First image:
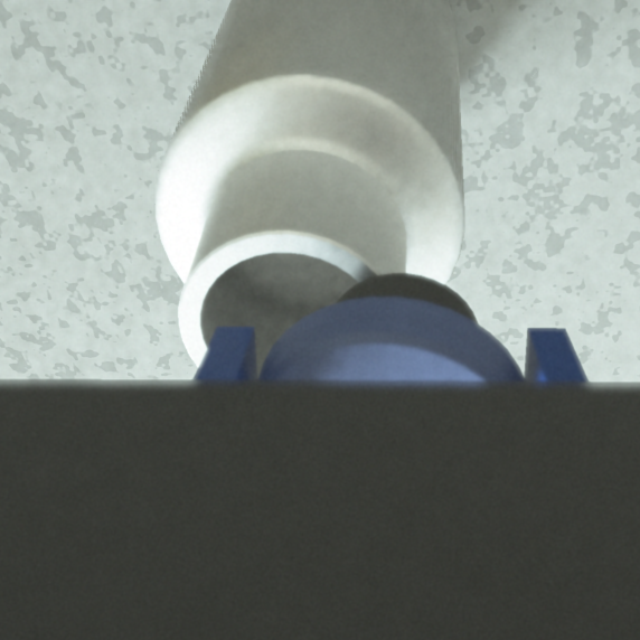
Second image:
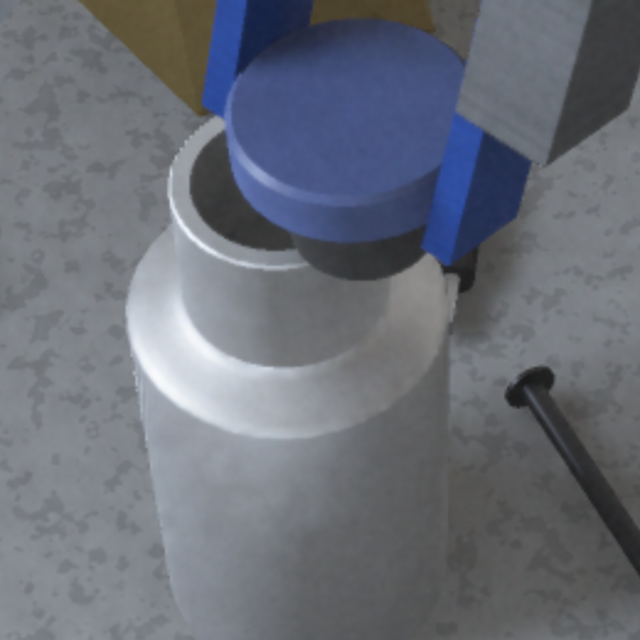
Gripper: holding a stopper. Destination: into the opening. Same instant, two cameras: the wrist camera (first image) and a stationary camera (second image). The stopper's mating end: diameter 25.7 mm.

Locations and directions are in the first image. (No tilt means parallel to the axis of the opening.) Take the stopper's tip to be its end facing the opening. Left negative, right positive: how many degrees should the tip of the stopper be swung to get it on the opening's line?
-4°
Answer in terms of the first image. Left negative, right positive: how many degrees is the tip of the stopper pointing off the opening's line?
4°
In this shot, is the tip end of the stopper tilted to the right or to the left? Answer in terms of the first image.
It's tilted to the right.
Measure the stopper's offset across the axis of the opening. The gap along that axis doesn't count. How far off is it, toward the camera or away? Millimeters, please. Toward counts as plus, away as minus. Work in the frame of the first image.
+2.5 mm
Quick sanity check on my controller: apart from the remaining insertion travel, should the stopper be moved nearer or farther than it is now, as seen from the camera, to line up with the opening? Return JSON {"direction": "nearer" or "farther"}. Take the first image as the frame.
{"direction": "farther"}
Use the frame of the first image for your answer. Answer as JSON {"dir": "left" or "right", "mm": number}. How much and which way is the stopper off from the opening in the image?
{"dir": "right", "mm": 16.3}
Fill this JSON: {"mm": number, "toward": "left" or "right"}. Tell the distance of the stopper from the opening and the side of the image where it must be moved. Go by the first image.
{"mm": 16.3, "toward": "left"}
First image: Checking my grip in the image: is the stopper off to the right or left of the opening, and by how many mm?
Right, 16.3 mm
